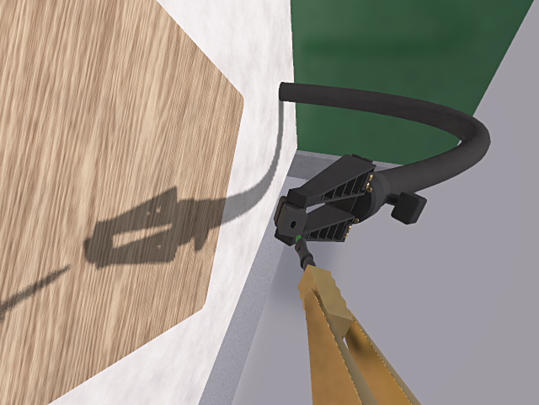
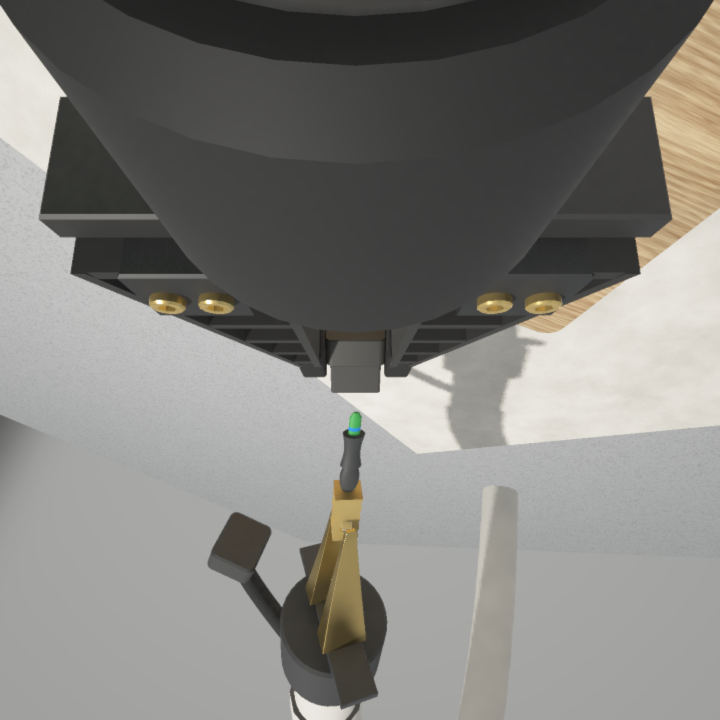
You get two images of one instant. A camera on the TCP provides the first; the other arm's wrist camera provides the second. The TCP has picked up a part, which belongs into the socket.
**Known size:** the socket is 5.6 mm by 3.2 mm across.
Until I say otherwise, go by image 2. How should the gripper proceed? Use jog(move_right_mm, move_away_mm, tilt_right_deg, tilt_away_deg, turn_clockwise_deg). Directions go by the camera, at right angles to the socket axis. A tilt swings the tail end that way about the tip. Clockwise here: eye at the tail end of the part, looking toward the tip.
jog(-0.3, 0.3, 4, -2, -6)

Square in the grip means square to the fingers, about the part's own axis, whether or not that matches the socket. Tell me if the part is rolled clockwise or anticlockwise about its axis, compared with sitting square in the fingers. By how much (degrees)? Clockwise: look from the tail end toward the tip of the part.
Can't tell exactly from this view: somewhere between 11° clockwise and 20° anticlockwise. A closer look or another angle would help.
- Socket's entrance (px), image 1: (293, 224)
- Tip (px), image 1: (297, 236)
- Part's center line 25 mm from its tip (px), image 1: (304, 255)
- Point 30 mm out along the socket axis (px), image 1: (300, 247)
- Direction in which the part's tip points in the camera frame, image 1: [-0.07, -0.30, 0.95]
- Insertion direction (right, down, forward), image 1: [-0.07, -0.38, 0.92]
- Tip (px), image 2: (356, 412)
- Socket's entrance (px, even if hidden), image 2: (355, 380)
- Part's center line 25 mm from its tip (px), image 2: (351, 454)
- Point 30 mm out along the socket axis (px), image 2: (355, 436)
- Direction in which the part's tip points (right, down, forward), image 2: [0.08, -0.80, -0.60]
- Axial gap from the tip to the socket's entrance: 16.1 mm
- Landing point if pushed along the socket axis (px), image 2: (356, 380)
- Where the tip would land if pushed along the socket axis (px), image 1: (293, 225)
